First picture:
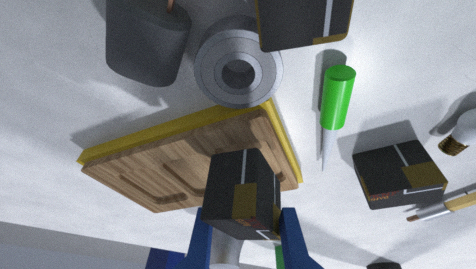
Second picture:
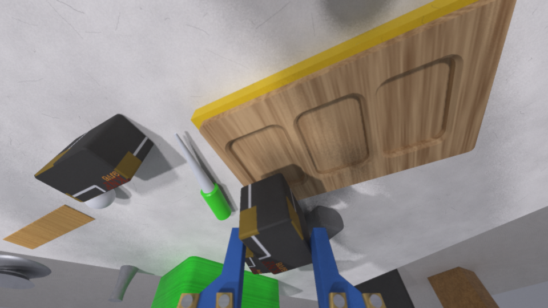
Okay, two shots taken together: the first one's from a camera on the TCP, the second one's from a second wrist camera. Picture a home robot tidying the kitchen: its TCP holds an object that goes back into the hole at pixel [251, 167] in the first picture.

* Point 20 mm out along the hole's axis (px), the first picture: (251, 193)
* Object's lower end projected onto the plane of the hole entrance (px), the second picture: (273, 185)
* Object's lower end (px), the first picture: (248, 169)
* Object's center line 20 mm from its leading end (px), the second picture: (277, 227)
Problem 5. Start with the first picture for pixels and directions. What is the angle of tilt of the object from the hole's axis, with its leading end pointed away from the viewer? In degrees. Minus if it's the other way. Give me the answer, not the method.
-6
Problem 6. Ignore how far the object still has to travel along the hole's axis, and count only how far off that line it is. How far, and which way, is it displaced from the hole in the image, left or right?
1.8 mm left
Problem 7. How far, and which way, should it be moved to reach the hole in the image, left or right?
1.8 mm right
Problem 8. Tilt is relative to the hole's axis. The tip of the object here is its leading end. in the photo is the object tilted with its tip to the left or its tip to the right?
right
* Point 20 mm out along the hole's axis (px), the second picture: (270, 188)
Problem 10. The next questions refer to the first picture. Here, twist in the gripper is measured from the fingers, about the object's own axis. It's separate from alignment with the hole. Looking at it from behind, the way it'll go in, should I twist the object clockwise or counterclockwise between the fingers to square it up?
clockwise
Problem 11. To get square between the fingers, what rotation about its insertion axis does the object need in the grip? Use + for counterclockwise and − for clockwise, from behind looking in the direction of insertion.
-24°
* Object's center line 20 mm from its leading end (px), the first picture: (246, 202)
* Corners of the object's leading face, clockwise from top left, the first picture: (212, 154), (257, 147), (279, 181), (242, 185)
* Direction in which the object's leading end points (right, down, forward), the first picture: [0.09, -0.81, 0.59]
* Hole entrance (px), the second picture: (269, 165)
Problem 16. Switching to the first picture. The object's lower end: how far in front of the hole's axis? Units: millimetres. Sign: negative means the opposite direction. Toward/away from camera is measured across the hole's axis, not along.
+19.9
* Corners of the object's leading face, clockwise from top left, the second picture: (241, 187), (280, 172), (302, 213), (269, 225)
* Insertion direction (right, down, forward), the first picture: [0.03, -0.74, 0.67]
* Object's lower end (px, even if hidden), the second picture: (274, 201)
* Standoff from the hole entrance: 14.6 mm
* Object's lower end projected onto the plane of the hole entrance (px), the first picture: (248, 150)
